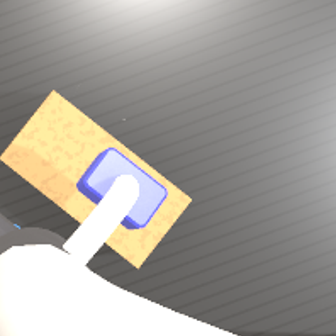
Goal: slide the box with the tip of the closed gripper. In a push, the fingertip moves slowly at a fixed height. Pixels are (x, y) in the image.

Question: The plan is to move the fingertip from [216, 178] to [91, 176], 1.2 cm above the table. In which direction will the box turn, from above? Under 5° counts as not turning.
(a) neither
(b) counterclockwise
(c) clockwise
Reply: c
